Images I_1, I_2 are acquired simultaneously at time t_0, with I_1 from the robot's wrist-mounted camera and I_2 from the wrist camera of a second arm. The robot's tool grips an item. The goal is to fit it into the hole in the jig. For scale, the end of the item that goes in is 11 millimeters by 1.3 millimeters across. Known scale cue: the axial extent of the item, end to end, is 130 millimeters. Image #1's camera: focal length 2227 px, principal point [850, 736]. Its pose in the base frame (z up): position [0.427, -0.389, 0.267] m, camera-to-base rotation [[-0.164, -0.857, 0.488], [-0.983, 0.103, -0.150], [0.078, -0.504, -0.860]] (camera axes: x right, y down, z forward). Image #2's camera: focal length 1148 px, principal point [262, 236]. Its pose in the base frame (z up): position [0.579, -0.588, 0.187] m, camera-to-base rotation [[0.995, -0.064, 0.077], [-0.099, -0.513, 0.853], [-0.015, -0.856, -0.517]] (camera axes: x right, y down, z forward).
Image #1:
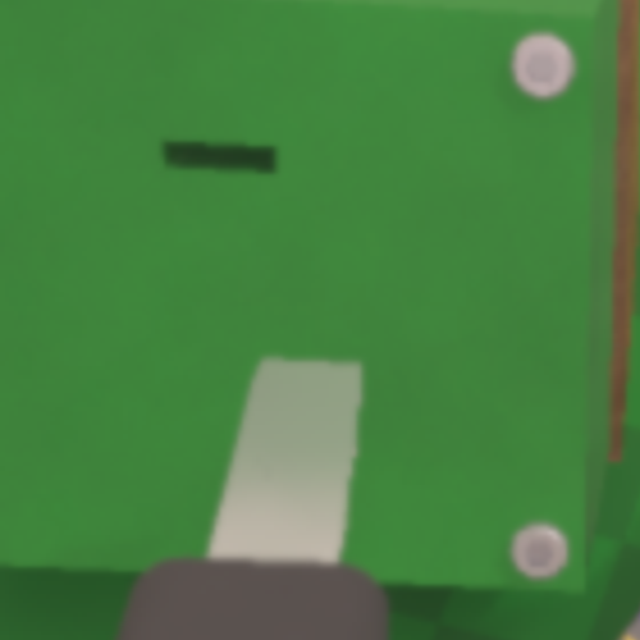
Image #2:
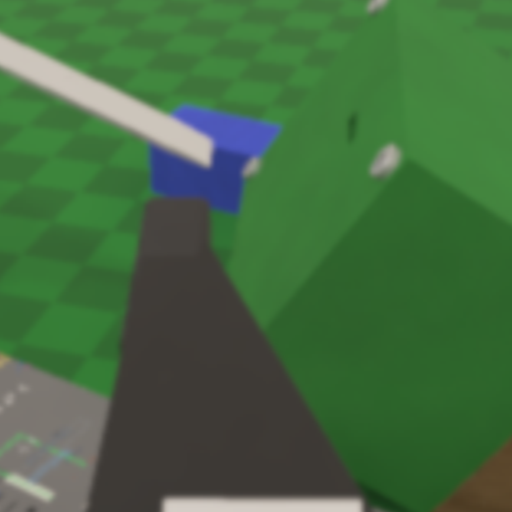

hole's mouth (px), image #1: [219, 157]
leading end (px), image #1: [311, 364]
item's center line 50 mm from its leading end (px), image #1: [275, 555]
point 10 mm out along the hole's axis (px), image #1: [200, 174]
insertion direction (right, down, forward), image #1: [-0.04, -0.43, 0.90]
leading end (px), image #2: [210, 153]
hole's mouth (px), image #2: [351, 128]
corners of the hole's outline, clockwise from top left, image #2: [355, 111], [355, 136], [347, 146], [347, 121]
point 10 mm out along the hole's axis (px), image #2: [314, 104]
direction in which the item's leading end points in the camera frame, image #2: [0.86, 0.40, 0.30]
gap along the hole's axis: 25 mm
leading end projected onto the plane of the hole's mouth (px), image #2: [306, 213]
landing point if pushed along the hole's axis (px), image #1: [348, 306]

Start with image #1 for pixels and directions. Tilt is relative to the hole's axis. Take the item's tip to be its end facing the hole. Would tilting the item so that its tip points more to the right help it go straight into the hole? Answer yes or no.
yes

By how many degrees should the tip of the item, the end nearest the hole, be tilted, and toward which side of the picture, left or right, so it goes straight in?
6° to the right

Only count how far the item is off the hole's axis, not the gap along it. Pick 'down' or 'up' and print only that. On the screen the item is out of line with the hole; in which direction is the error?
down

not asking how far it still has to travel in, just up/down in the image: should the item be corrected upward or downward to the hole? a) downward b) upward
b

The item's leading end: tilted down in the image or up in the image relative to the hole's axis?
up

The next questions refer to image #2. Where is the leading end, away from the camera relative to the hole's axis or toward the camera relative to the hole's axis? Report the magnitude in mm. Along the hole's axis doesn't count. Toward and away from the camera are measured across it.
toward, 6 mm

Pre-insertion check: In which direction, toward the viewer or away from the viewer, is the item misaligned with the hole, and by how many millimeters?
Toward the viewer, 6 mm
